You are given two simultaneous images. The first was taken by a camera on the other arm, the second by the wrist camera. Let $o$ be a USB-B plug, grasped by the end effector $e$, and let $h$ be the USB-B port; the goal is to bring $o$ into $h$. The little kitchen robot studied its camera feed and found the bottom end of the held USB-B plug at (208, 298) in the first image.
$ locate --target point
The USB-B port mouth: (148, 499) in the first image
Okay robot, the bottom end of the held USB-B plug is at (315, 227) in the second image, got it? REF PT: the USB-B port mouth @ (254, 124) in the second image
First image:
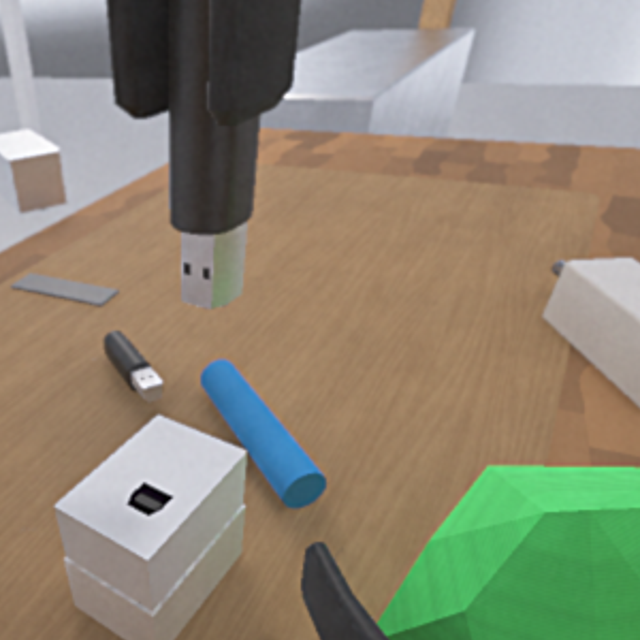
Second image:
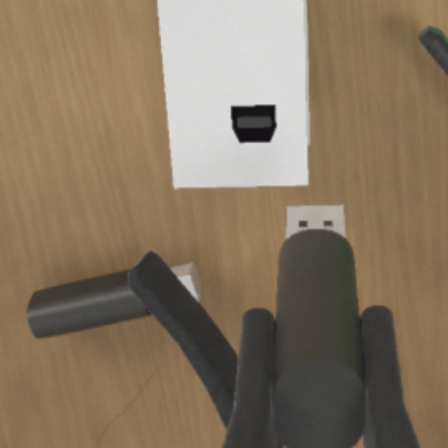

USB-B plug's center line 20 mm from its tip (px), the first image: (213, 162)
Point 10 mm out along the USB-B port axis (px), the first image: (145, 466)
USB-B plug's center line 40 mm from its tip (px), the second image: (319, 403)
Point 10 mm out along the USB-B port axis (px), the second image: (251, 147)
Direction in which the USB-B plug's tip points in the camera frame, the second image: [0.00, -0.39, 0.92]
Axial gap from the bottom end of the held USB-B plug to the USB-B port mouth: 48 mm
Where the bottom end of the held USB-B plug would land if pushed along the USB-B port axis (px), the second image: (312, 95)
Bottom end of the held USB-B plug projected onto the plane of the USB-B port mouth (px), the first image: (205, 505)

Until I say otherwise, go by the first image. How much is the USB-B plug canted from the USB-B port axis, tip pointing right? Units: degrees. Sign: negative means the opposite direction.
-1.3

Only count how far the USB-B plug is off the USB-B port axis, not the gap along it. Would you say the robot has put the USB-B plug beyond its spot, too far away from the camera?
No

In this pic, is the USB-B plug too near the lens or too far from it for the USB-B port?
Too near

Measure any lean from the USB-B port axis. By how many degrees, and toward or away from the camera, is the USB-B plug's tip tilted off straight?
1.8 degrees, toward the camera.

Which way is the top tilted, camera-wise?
Away from the camera.

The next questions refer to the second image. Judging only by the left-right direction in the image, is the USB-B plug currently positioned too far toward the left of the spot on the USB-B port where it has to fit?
No

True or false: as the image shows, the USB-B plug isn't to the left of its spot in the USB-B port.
True
